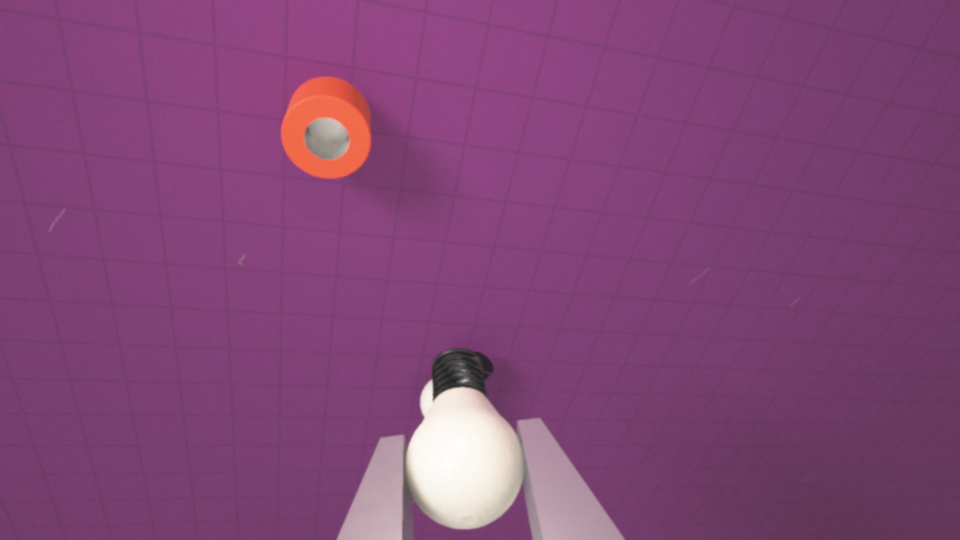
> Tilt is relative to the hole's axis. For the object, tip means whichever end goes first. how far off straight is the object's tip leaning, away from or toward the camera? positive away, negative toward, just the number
-3°

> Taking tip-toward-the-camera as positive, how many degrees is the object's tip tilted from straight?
3 degrees

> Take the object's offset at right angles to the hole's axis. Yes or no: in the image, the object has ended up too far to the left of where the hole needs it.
No

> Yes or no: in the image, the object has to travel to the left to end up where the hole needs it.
Yes

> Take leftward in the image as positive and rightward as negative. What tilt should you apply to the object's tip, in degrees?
4°

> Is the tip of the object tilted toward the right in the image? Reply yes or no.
yes

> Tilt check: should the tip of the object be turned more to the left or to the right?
left

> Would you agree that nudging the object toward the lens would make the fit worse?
No

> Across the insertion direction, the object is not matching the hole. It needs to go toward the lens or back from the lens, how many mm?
Toward the lens, 30.3 mm.

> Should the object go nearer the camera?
Yes
